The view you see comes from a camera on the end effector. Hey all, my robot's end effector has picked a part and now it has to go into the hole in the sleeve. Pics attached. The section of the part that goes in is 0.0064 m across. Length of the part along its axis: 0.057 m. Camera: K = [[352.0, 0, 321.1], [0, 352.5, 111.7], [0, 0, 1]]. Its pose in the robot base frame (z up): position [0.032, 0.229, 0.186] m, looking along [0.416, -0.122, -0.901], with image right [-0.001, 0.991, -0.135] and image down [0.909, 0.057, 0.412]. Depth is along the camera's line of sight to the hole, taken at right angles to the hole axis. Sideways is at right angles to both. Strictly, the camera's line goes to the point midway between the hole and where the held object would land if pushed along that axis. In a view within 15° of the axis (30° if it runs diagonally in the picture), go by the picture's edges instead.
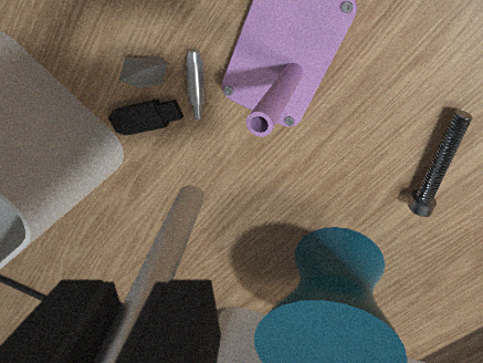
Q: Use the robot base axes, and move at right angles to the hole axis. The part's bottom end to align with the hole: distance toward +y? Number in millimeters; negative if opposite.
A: 3

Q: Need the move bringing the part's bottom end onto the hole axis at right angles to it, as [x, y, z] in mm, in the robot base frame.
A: [3.4, 3.0, 0.0]

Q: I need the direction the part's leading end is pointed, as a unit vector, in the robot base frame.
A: [-0.02, -0.18, -0.98]

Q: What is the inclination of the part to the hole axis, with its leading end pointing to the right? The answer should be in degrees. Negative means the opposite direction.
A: -9

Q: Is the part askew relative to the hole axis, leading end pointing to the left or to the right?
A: Left

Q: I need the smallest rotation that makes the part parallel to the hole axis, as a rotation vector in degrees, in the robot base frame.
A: [11, -1, 0]

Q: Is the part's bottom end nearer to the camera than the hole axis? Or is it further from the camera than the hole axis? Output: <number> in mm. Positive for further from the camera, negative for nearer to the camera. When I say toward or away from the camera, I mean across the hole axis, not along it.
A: -1

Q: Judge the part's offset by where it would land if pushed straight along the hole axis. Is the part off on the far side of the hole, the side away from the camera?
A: No

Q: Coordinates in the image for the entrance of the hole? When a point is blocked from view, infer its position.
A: (259, 124)

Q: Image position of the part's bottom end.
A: (192, 194)

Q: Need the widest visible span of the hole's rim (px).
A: 18 px

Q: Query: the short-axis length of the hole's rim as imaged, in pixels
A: 16 px

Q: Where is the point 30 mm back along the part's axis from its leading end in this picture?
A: (144, 303)

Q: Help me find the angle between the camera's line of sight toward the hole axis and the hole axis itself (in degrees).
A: 32 deg

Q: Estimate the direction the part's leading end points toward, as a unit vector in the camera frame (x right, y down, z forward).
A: [-0.05, -0.43, 0.90]

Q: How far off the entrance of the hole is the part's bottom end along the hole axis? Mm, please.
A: 47 mm

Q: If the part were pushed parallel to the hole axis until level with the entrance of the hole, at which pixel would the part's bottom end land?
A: (250, 115)

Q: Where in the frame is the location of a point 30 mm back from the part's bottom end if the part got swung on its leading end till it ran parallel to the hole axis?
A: (112, 300)

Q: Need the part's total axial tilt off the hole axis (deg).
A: 11 deg
